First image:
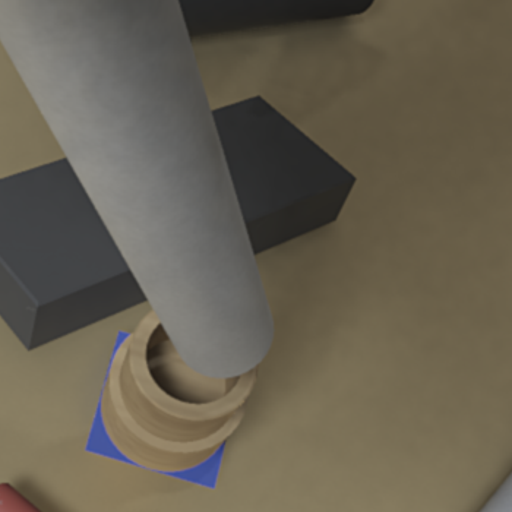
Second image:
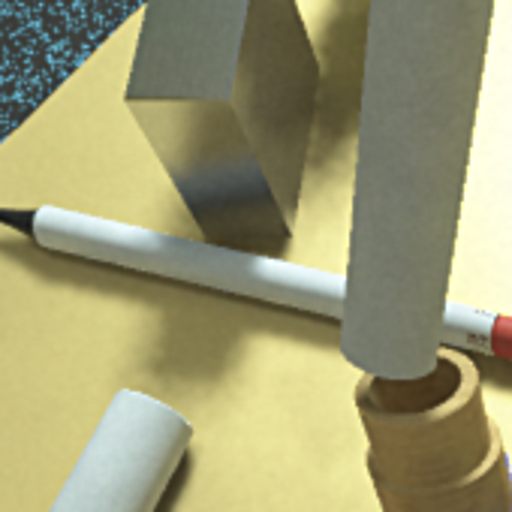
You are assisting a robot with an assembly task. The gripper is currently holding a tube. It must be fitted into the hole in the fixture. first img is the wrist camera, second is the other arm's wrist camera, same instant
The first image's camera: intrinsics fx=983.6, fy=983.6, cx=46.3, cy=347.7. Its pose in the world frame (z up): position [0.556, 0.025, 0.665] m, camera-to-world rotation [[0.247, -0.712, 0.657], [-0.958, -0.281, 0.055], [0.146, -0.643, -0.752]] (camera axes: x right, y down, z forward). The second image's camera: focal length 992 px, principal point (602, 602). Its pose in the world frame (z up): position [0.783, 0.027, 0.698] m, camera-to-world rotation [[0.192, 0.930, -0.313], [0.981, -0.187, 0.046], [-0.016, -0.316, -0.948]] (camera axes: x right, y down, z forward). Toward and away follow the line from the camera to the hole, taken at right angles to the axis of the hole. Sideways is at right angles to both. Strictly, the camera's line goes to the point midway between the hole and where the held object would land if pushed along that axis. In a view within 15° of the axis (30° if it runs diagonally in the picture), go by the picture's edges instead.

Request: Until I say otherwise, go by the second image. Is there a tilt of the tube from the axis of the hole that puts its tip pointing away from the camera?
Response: no
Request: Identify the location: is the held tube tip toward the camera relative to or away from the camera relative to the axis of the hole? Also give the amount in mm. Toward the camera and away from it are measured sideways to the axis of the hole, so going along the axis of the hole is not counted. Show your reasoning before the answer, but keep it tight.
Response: The second image: tip at (388, 353), hole at (415, 383)
The first image: tip at (223, 331), hole at (194, 357)
Let g be the gap along the axis, d the offset away from the second image's camera, and s the offset to the right in the second image
s ≈ -3.1 mm
In the second image it looks 6.3 mm out along the axis: 0.81 g + 0.59 d + 0.01 s = 6.3
In the first image it looks 6.3 mm out along the axis: 0.38 g - 0.86 d - 0.33 s = 6.3
Solving: g = 9.3 mm, d = -2.0 mm
=> toward, 2.0 mm
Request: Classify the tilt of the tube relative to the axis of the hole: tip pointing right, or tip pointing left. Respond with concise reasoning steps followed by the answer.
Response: Tip at (388, 353)
50 mm back along its center line: (426, 54)
If it were straight, that would be at (300, 60)
The difference has a component of 124.3 px right
At about 6.97 px/mm, that's 124.3 / 6.97 = 17.8 mm
Its back end leans asin(17.8 / 50) = 21° that way, so its tip points left
=> left
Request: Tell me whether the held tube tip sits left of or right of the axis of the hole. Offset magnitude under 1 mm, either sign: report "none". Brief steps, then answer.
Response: Tip at (388, 353), hole at (415, 383)
Gap along the axis ≈ 9.3 mm
Pushed straight in, it lands at (401, 394)
Its miss has a component of 16.6 px left
Scale that way ≈ 5.36 px/mm
Offset = 16.6 / 5.36 = 3.1 mm
=> left
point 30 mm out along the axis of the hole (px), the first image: (231, 292)
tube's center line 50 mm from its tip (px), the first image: (162, 189)
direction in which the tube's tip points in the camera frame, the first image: [0.31, 0.35, 0.88]
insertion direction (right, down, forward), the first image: [-0.05, 0.34, 0.94]
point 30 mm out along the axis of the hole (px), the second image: (373, 238)
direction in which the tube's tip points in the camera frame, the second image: [-0.25, 0.71, 0.65]
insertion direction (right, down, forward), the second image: [0.08, 0.63, 0.77]
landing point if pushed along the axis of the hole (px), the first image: (212, 349)
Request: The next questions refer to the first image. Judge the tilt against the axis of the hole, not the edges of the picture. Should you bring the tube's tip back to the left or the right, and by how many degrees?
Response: The left, 19°
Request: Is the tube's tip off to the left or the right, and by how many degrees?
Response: The right, 19°
